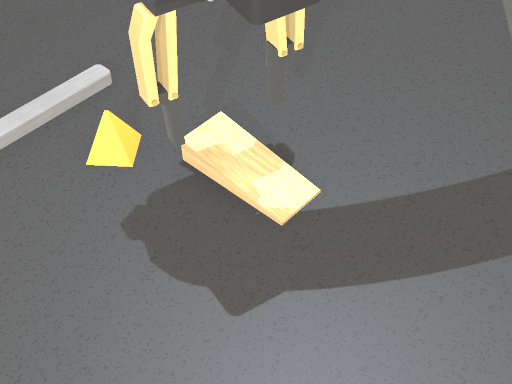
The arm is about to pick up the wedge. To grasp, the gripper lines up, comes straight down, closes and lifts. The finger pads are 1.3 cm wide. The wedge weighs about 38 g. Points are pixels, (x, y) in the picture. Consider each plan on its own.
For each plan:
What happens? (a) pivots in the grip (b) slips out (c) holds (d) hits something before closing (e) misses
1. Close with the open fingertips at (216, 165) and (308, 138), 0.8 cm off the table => d
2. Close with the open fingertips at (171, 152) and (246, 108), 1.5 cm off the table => c
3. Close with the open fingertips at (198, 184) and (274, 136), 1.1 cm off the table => c
